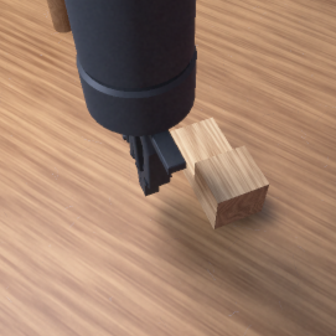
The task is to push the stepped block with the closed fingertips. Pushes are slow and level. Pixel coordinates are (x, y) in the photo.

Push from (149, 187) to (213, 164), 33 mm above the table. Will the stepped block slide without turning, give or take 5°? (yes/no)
yes
